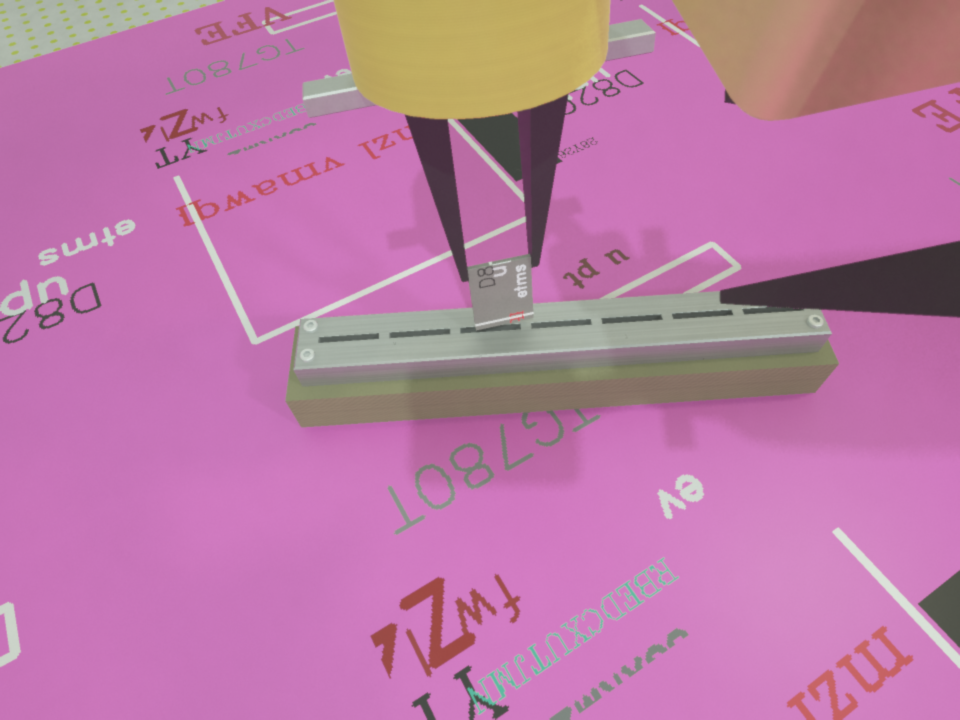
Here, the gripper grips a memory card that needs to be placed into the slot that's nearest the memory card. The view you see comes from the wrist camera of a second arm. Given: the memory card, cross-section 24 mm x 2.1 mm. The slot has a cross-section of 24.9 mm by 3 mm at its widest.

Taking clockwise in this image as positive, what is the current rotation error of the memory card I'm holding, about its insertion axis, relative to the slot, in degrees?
-9°

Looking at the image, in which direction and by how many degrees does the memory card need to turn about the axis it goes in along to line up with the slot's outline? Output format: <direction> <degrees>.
clockwise 9

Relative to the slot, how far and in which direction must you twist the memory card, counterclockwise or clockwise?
Twist it 9° clockwise.

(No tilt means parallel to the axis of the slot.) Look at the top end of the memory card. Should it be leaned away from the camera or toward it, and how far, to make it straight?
Toward the camera, 8 degrees

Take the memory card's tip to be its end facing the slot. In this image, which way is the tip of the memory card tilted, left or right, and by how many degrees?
Right, 4 degrees

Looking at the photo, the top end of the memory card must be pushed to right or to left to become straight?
right

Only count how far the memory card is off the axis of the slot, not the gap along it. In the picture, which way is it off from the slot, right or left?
right

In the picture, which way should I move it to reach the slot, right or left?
left
